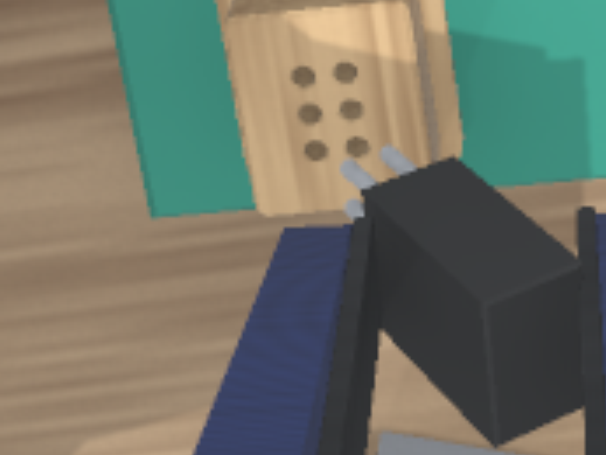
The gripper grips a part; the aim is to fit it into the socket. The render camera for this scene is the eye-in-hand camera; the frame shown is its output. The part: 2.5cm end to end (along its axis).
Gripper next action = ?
Tilt the part's back end 30.8° left and 10.3° farther from the camera, pivoting on its tip. Roll it 2.8° counterclockwise, as seen from its back end. Shift the part 4 mm left and 3 mm closer to the camera. Then slide it straight in.
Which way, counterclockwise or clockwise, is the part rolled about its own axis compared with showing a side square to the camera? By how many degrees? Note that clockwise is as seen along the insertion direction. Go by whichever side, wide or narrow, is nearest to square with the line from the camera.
Clockwise, 34.5°
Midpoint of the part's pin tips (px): [371, 199]
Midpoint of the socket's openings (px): [330, 113]
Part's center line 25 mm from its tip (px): [540, 356]
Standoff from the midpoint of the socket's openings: 7 mm
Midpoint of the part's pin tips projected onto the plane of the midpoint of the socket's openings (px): [379, 148]
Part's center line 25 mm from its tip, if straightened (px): [341, 410]
